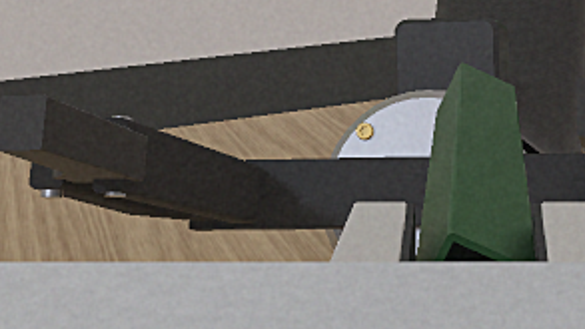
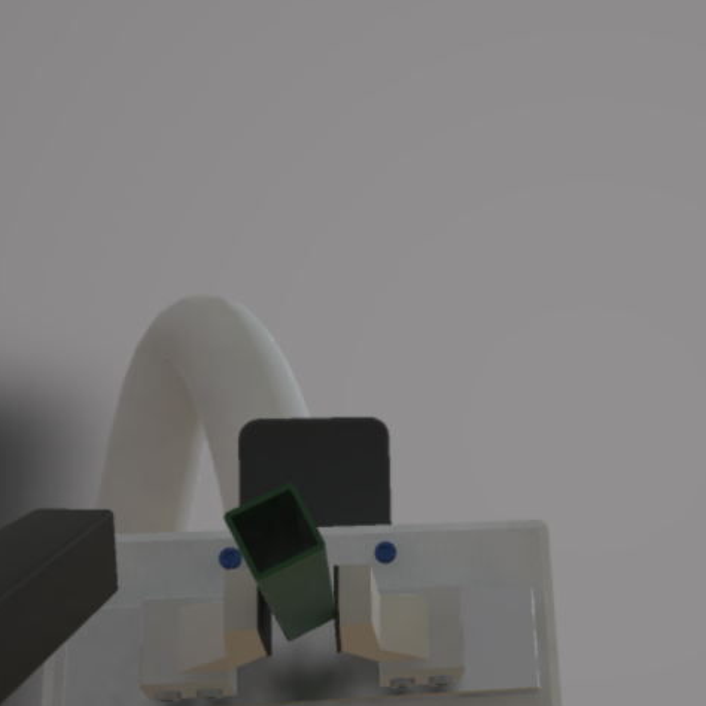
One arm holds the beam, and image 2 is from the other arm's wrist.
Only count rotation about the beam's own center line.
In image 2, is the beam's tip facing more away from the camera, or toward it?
Toward
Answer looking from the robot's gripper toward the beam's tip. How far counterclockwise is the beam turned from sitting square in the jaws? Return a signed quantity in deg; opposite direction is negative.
-25
